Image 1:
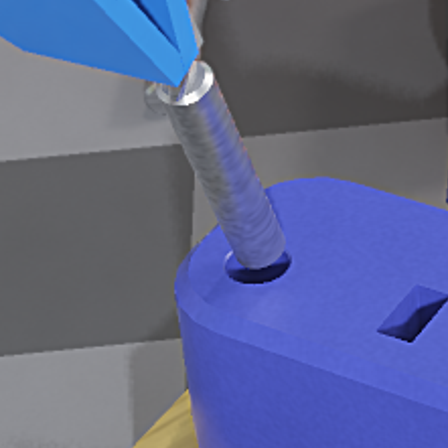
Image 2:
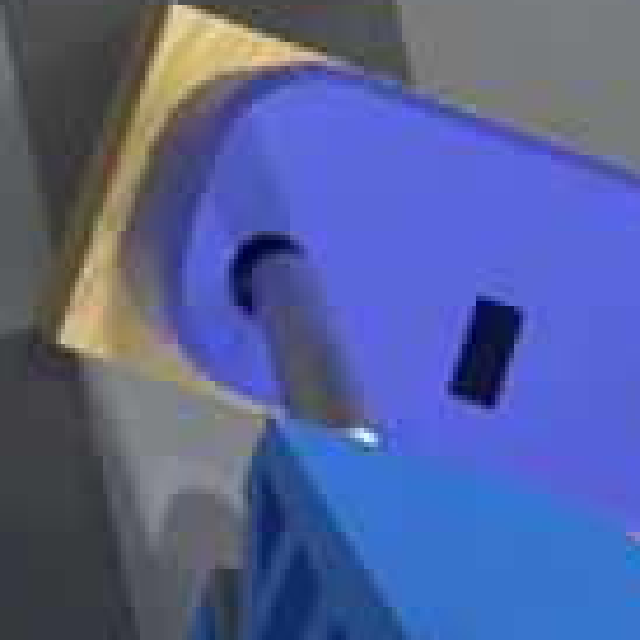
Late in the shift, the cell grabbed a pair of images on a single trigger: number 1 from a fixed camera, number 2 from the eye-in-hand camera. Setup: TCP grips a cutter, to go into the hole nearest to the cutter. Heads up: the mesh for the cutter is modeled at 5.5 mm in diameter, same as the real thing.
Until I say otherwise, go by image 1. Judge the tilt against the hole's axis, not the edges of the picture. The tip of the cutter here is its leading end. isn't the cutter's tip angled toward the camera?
no

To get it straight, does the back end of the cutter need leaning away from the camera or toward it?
Away from the camera

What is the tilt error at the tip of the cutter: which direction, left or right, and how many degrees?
Right, 11°
